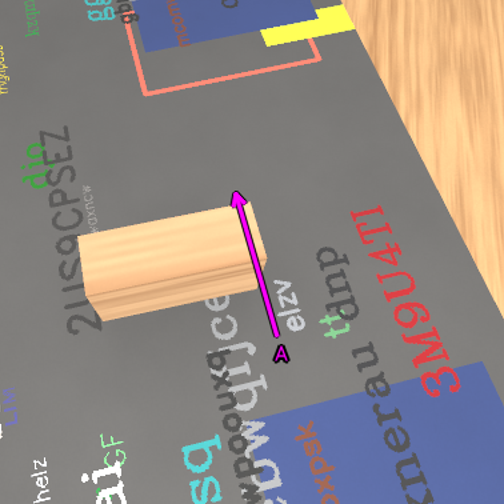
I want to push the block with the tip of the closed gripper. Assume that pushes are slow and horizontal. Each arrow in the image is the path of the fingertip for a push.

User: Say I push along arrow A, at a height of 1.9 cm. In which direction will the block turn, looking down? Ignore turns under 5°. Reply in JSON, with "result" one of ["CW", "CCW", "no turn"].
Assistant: {"result": "CCW"}

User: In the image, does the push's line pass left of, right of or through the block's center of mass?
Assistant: Right of it

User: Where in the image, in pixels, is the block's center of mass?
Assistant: (173, 264)

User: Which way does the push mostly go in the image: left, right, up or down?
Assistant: up

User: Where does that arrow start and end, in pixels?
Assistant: From (276, 335) to (235, 193)
